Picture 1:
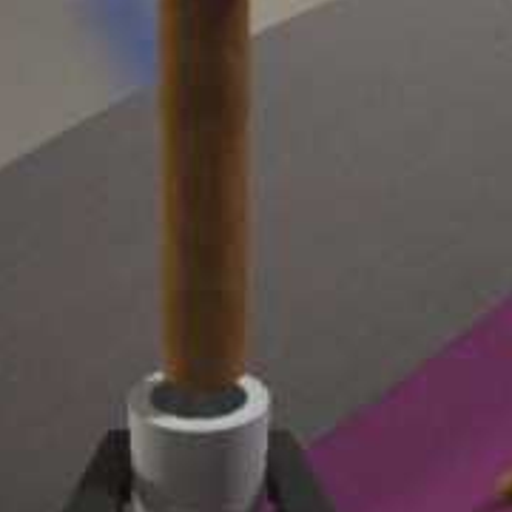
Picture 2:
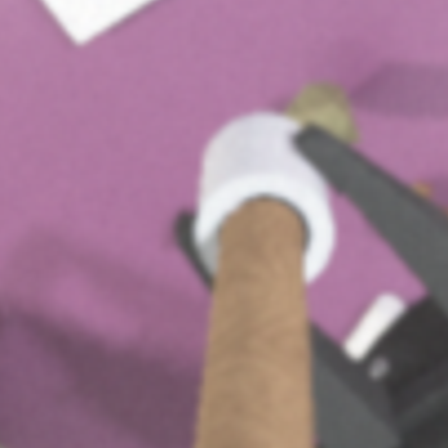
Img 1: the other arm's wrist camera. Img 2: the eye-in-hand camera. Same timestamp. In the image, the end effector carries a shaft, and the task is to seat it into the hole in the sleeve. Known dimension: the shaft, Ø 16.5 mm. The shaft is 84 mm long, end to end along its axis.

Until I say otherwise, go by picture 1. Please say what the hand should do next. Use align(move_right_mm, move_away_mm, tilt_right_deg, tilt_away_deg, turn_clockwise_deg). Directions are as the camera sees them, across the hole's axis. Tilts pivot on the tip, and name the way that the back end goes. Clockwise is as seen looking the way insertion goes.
align(-0.9, -2.0, 0, -2, 0)
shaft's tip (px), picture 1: (203, 378)
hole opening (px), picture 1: (198, 395)
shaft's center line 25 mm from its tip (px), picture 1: (203, 253)
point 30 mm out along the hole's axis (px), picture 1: (198, 245)
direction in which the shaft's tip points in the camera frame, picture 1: [0.00, 0.95, 0.30]
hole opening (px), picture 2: (264, 236)
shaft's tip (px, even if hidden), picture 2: (262, 233)
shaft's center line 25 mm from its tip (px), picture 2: (260, 295)
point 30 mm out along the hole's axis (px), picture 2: (266, 315)
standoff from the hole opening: 0.3 cm
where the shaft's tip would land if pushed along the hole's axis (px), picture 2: (262, 227)
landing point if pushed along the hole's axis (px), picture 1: (203, 391)
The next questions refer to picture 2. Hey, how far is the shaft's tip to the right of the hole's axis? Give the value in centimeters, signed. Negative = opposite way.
0.0
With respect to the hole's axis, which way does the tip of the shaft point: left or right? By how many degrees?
right, 1°
